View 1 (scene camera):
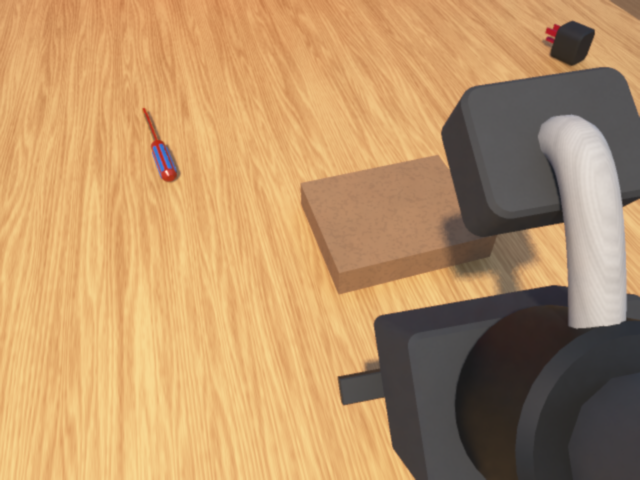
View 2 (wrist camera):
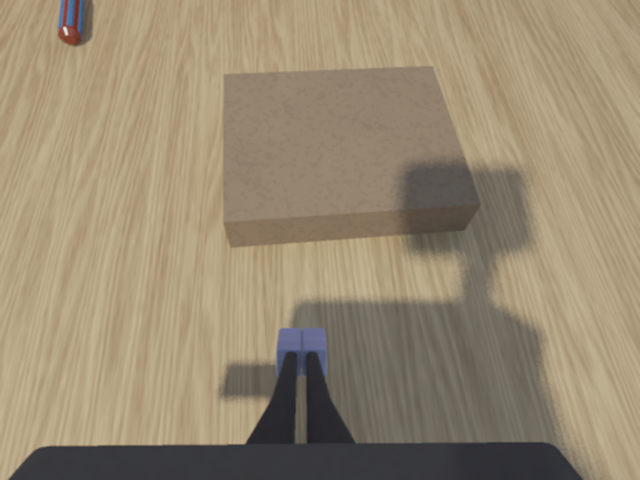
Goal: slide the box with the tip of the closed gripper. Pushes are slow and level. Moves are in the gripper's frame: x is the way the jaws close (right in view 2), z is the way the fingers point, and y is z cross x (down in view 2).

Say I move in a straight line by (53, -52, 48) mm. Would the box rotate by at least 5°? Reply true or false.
true

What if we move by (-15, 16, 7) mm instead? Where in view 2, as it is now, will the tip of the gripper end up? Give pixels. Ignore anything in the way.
(264, 369)
